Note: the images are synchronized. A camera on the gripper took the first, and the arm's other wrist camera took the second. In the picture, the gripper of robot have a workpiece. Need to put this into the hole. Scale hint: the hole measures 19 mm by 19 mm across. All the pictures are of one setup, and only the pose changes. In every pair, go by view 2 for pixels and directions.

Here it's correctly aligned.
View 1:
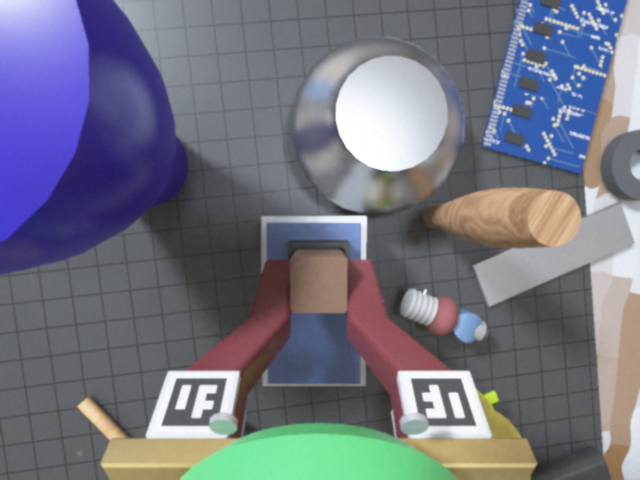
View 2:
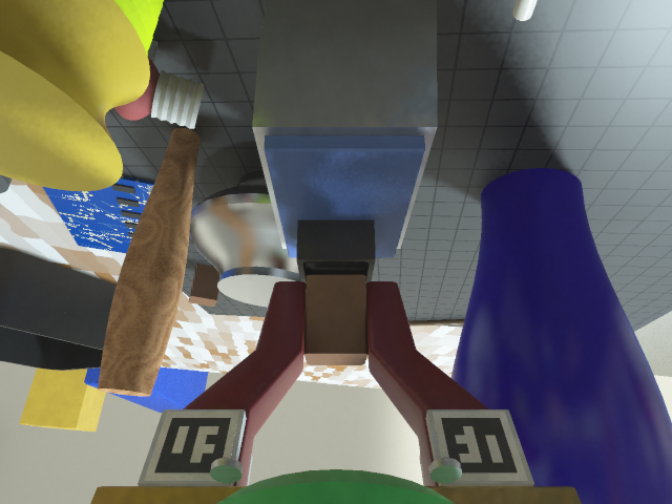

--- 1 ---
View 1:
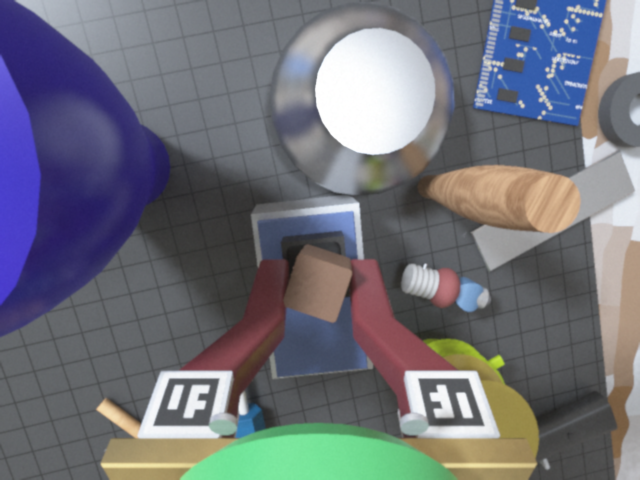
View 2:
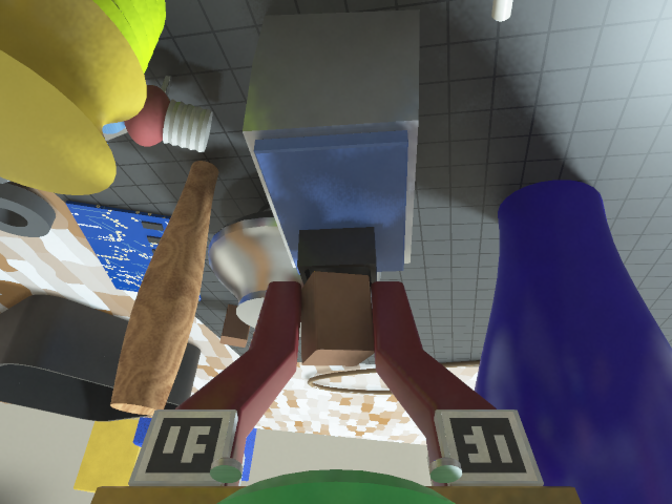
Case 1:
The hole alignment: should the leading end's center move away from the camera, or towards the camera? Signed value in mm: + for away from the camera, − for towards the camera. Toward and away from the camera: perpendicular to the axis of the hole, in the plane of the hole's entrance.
1

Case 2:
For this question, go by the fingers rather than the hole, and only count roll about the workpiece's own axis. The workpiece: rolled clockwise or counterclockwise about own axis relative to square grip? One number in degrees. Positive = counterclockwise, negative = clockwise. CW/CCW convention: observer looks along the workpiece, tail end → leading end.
-18

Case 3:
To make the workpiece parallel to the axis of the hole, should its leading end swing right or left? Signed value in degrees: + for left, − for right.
-4

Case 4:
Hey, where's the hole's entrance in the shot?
[339, 282]

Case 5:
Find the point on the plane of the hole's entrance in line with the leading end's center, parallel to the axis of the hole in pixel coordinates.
[333, 280]

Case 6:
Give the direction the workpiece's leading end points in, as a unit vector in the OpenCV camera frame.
[-0.06, -0.89, 0.44]

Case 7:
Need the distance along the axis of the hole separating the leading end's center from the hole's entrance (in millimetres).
1 mm

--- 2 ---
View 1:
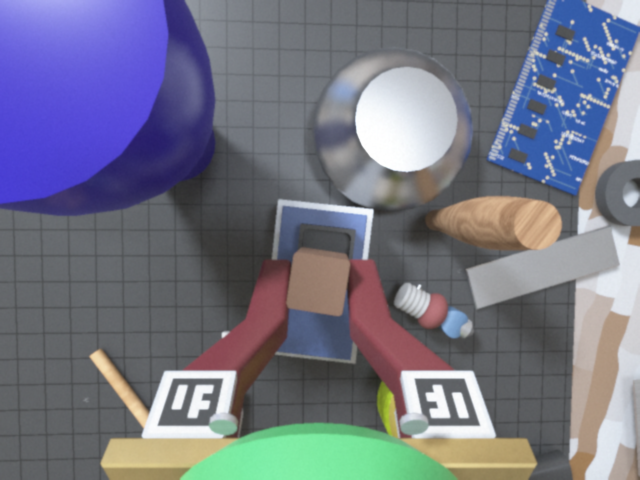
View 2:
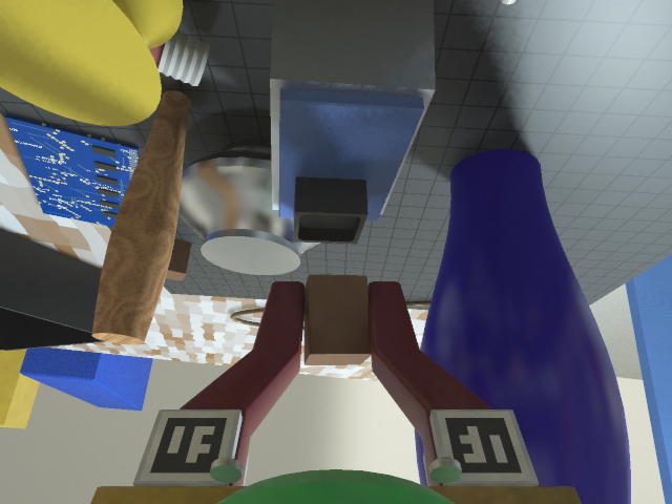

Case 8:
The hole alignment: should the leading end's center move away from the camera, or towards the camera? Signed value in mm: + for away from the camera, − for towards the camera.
5

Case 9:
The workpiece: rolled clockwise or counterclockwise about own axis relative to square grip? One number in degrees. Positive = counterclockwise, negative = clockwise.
-9

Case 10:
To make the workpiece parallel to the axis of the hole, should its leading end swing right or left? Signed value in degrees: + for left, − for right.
-1

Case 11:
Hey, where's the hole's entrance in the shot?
[328, 229]

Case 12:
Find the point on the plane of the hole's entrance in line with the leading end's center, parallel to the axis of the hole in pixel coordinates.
[333, 221]

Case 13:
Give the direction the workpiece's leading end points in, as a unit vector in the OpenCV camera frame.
[-0.03, -0.92, 0.39]

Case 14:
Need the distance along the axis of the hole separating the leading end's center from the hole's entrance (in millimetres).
21 mm

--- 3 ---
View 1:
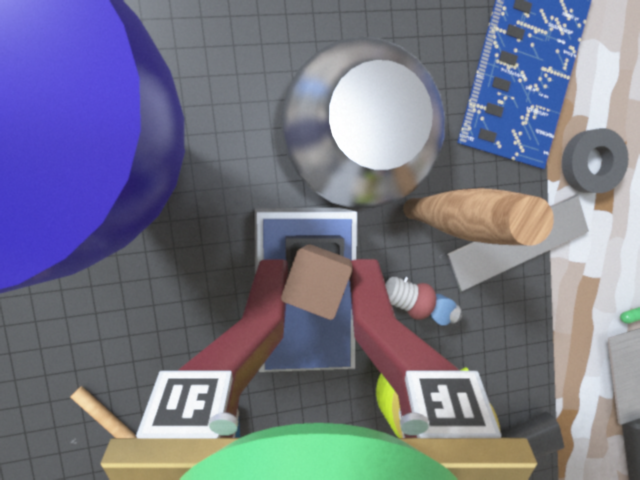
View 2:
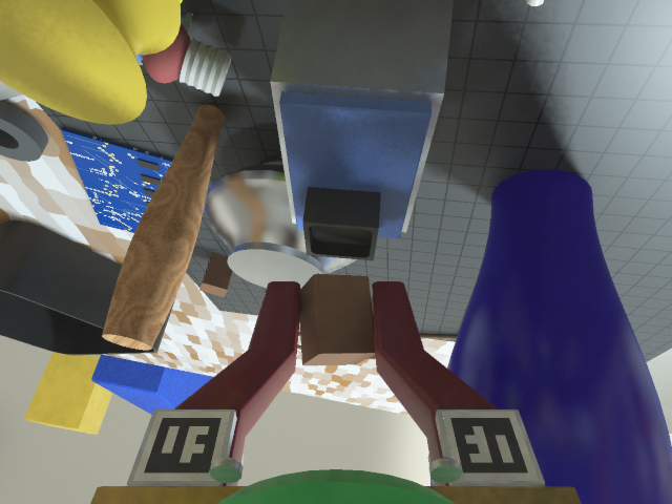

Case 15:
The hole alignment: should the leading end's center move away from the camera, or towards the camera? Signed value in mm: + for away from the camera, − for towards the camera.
0

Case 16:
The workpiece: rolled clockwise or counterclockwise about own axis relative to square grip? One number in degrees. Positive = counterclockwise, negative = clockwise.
-20

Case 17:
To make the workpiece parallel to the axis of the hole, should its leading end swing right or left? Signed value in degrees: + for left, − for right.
-10

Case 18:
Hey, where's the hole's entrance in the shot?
[340, 242]

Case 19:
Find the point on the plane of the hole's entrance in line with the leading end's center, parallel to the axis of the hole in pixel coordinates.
[336, 242]

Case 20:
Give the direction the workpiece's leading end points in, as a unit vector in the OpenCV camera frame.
[-0.08, -0.92, 0.38]

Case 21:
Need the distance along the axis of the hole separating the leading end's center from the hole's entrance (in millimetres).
14 mm
